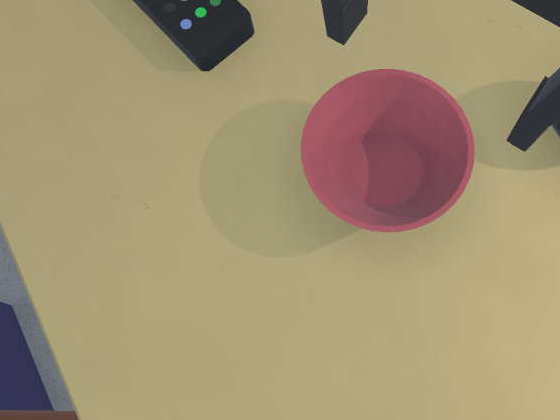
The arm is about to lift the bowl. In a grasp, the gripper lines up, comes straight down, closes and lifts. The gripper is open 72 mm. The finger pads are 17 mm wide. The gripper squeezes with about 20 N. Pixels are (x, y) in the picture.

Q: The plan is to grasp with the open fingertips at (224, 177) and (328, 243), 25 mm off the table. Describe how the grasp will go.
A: The fingers miss it, and close on air.
